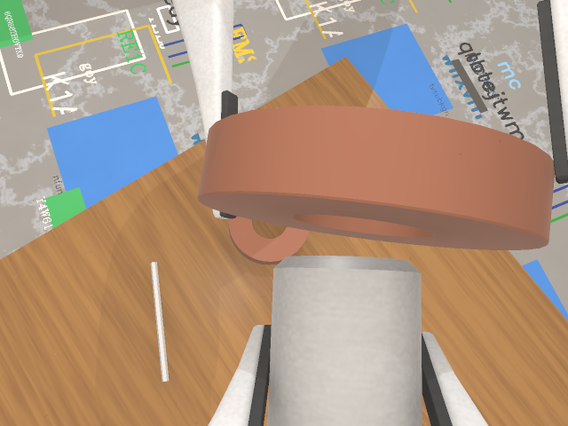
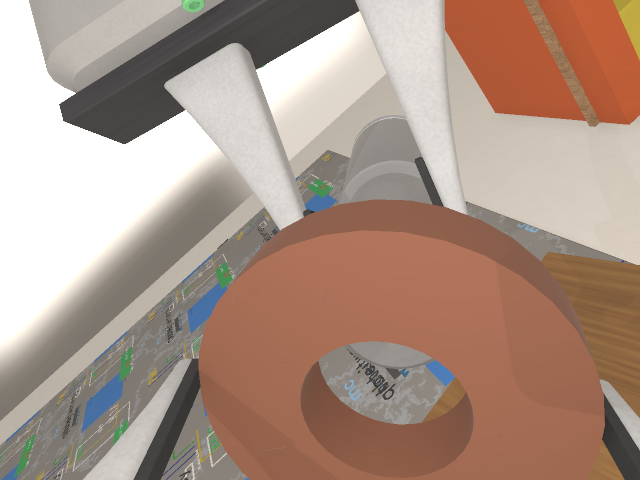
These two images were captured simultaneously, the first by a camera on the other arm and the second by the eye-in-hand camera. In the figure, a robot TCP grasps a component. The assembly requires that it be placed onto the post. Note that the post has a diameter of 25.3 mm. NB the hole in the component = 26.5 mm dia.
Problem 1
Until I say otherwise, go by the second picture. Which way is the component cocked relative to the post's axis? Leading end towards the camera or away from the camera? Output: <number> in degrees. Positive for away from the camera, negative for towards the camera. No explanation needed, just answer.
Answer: -0.7

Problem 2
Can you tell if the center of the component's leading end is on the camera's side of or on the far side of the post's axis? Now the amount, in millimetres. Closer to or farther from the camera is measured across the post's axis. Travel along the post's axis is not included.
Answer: 5 mm to the far side

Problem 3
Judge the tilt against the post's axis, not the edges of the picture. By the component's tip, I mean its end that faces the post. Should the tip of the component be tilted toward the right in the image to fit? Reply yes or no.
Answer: no

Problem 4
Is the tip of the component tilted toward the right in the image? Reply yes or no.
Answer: yes
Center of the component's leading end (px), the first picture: (361,226)
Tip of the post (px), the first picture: (345,259)
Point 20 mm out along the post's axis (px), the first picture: (347,149)
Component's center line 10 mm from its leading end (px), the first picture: (368,174)
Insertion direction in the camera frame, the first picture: [-0.04, 0.99, -0.15]
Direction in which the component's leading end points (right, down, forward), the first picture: [-0.14, 0.98, -0.11]
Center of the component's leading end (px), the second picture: (392,364)
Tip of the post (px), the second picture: (397,318)
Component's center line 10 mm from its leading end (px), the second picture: (385,404)
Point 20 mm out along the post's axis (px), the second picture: (399,391)
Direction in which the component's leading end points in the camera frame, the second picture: [0.23, -0.41, 0.88]
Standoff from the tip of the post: 6 mm
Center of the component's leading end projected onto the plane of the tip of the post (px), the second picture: (392,343)
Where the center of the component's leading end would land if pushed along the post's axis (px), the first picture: (361,261)

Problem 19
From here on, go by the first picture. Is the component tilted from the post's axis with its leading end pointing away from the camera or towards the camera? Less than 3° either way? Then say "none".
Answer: none

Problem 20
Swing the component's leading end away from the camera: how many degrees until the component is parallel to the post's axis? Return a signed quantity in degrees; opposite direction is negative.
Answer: -1.4
